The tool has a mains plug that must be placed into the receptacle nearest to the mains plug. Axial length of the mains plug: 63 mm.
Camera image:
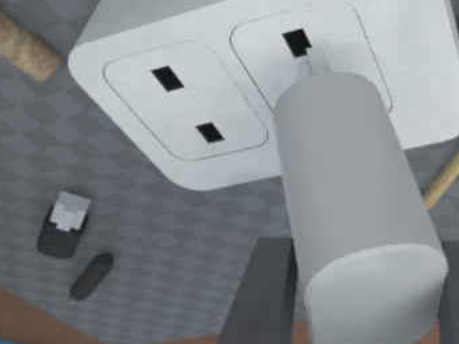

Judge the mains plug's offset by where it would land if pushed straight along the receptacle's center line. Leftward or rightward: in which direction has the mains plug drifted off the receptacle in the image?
Rightward

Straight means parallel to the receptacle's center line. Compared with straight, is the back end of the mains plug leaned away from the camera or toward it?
Toward the camera

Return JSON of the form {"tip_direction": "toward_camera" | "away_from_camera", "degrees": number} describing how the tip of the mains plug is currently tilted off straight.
{"tip_direction": "away_from_camera", "degrees": 6}

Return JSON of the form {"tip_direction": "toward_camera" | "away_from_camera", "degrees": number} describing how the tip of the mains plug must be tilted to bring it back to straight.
{"tip_direction": "toward_camera", "degrees": 6}

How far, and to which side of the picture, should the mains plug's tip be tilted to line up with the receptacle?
13° to the right

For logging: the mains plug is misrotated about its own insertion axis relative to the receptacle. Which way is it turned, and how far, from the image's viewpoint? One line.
clockwise 19 degrees

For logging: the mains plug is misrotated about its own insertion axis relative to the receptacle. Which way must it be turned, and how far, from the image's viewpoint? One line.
counterclockwise 19 degrees
